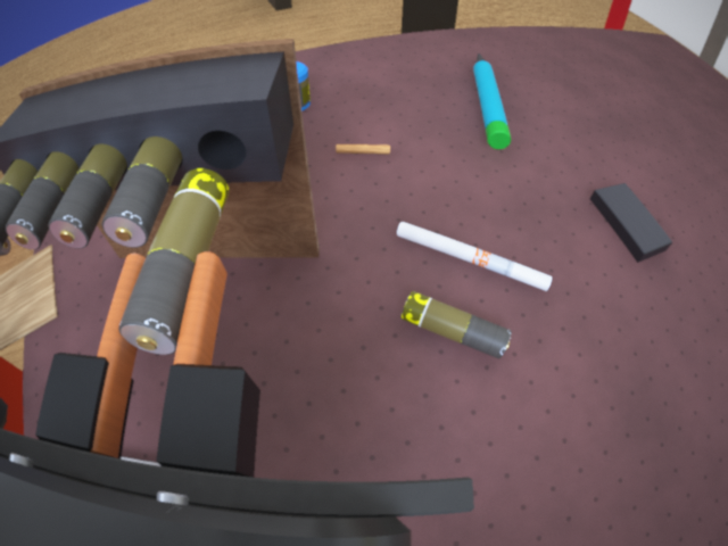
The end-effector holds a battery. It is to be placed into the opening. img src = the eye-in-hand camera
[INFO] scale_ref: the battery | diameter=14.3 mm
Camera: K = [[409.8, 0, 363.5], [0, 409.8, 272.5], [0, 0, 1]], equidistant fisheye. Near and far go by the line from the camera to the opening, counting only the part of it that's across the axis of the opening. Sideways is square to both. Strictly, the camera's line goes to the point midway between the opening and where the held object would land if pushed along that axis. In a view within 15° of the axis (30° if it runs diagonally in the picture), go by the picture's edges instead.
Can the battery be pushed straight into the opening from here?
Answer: No. Swing the battery's rear end 3° right and 2° away from the camera, pivoting on its leading end. Shift the battery 0.6 mm right and 3.0 mm towards the camera. Then guide it straight in.
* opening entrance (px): (221, 150)
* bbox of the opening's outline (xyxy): [197, 130, 246, 169]
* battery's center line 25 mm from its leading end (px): (178, 252)
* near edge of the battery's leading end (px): (212, 170)
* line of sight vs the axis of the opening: 42°
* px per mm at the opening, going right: 3.2
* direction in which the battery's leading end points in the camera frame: [0.03, -0.79, 0.61]
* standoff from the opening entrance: 13.7 mm
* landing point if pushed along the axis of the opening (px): (217, 156)
